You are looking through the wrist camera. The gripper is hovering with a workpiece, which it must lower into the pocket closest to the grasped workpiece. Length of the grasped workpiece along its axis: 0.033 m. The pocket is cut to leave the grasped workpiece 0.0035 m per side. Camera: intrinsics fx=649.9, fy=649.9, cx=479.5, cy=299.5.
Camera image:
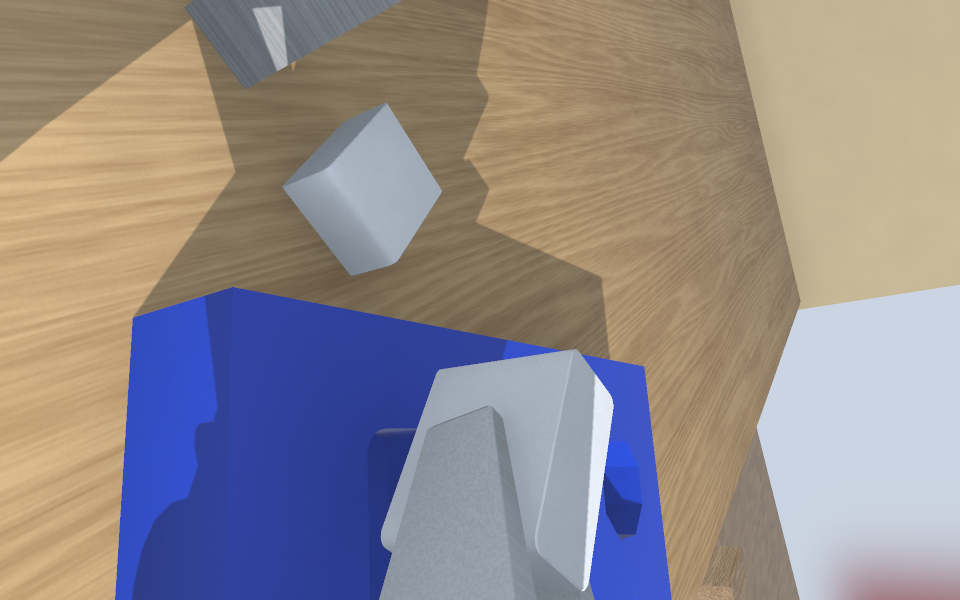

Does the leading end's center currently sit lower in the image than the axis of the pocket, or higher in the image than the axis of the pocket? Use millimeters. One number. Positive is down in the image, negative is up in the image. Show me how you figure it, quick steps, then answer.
Leading end at (437, 469), pocket at (410, 532)
Gap along the axis ≈ 15.9 mm
Pushed straight in, it lands at (380, 471)
Its miss has a component of 61.1 px up in the image
Scale that way ≈ 4.7 px/mm
Offset = 61.1 / 4.7 = 13.0 mm
Answer: -13.0
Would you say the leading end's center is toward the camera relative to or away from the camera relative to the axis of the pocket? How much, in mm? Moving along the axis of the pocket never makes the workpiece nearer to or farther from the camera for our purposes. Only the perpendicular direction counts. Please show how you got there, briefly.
Leading end at (437, 469), pocket at (410, 532)
Gap along the axis ≈ 15.9 mm
Pushed straight in, it lands at (380, 471)
Its miss has a component of 31.2 px toward the camera
Scale that way ≈ 3.02 px/mm
Offset = 31.2 / 3.02 = 10.3 mm
Answer: 10.3 mm toward
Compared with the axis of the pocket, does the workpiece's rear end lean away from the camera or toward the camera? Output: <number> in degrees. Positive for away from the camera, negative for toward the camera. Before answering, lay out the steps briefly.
If it were straight, the workpiece would be seen about 51° from end-on
It's seen about 51° from end-on
Its rear end leans 51 - 51 = 0°
Answer: 0
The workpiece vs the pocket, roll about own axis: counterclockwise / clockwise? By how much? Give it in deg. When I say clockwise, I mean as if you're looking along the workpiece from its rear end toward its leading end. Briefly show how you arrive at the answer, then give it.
Across its leading end, its midline runs from (407, 564) to (462, 389)
Matched to the pocket, that would run from (441, 570) to (433, 374)
So it's rolled about 31° clockwise
Answer: 31° clockwise
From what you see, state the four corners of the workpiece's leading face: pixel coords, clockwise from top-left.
(438, 364), (484, 413), (435, 584), (375, 542)
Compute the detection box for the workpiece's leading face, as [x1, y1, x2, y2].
[375, 364, 484, 584]
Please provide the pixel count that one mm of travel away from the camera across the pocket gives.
2.9
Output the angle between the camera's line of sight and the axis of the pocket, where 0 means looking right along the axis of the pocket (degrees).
49
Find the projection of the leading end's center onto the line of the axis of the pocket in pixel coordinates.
(466, 533)
